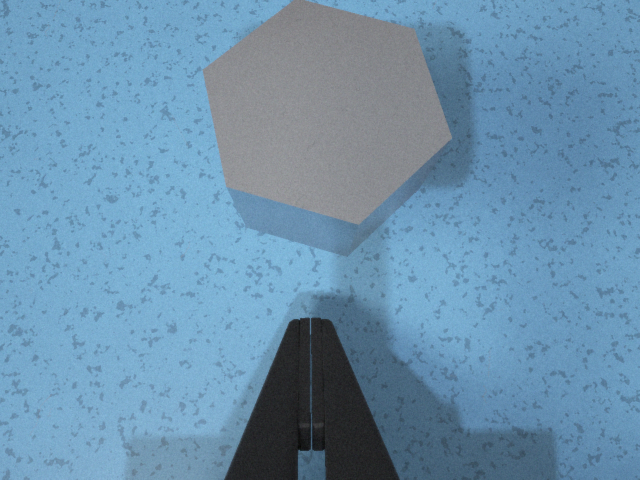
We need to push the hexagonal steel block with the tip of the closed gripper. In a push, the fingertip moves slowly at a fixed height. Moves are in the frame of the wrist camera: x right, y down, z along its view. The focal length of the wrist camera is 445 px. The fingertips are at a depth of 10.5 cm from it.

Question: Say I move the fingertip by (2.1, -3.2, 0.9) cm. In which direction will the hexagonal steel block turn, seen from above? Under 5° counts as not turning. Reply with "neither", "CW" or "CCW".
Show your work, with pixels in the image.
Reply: The push goes from (310, 329) to (391, 198).
In the image, it goes mostly up.
The center of mass is at (323, 136). Projected to the push's height, it's at (323, 142).
The push's line passes right of the center of mass.
Pushing up, right of the center of mass, turns it counterclockwise.
Answer: CCW
